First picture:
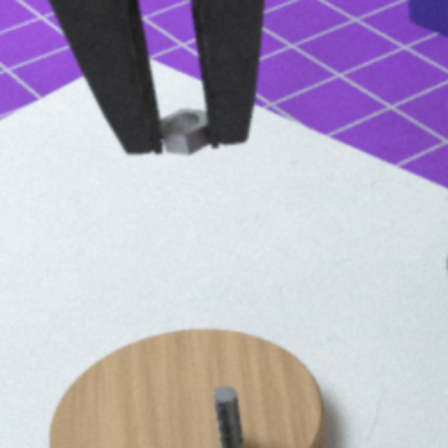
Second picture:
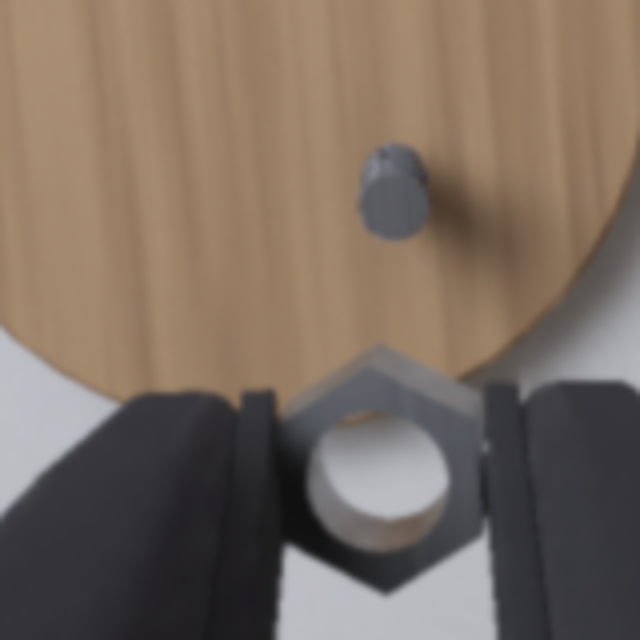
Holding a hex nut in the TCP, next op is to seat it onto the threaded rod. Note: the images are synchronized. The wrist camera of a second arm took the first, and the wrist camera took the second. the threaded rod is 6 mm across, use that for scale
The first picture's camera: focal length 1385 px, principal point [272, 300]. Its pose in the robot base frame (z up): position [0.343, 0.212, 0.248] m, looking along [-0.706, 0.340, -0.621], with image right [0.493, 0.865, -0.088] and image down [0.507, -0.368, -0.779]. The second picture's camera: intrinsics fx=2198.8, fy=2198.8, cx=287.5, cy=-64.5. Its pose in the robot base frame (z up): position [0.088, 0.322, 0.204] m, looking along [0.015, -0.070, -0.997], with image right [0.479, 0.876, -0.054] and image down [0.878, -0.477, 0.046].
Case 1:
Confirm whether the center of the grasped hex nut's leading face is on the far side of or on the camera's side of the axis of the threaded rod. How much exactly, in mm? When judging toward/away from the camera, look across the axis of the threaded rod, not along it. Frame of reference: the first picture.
camera's side, 0.1 mm

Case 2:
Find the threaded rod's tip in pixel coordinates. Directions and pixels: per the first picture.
[224, 393]

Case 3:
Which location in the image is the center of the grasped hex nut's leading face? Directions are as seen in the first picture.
[188, 142]

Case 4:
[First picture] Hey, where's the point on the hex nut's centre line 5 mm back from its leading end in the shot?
[183, 122]

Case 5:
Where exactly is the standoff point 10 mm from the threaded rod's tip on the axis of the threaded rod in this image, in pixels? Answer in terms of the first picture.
[220, 362]

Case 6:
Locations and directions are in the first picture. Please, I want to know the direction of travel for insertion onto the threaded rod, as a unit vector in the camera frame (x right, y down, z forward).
[0.09, 0.78, 0.62]

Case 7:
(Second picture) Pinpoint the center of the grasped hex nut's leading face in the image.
[388, 451]

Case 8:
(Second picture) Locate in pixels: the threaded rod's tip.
[393, 207]

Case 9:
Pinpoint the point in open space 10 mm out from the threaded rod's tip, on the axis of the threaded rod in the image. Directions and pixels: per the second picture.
[392, 229]

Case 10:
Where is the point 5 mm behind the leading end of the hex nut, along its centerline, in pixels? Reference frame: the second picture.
[377, 481]

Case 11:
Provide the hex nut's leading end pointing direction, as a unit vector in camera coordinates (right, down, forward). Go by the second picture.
[0.14, -0.05, 0.99]

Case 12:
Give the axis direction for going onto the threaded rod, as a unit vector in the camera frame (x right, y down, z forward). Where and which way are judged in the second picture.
[0.05, -0.05, 1.00]

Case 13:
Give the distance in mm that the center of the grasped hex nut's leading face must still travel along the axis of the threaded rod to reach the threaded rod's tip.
70.9 mm

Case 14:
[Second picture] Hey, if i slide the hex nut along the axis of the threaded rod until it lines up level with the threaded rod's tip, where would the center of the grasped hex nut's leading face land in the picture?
[395, 208]

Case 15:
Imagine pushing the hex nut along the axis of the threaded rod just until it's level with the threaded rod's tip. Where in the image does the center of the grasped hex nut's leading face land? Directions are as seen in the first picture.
[225, 393]
